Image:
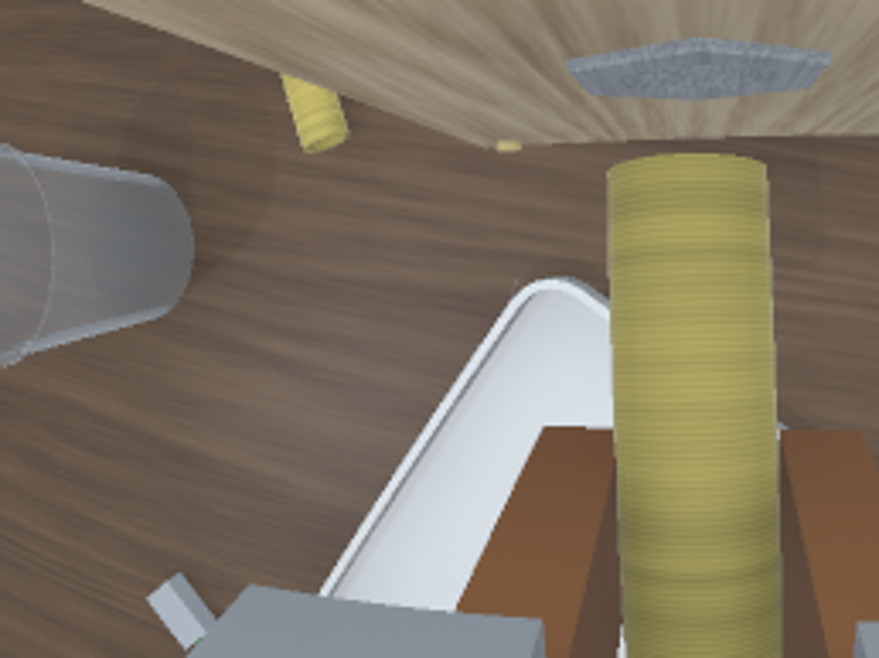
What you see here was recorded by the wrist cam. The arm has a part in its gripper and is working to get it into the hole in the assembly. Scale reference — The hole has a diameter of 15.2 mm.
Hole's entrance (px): (699, 80)
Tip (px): (687, 172)
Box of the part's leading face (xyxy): [607, 153, 766, 187]
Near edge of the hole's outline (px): (699, 64)
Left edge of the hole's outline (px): (619, 83)
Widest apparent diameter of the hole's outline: 161 px
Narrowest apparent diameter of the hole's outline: 29 px
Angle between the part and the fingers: 73°
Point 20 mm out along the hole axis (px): (706, 291)
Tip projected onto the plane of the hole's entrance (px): (684, 74)
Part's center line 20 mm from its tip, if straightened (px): (694, 392)
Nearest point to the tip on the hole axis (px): (702, 174)
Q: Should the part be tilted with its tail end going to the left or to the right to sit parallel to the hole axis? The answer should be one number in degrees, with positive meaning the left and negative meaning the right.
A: 0
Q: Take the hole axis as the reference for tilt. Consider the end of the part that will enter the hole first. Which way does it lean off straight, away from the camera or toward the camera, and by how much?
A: Away from the camera, 8°
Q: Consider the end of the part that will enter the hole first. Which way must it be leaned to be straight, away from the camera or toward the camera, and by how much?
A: Toward the camera, 8°
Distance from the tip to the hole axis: 4 mm
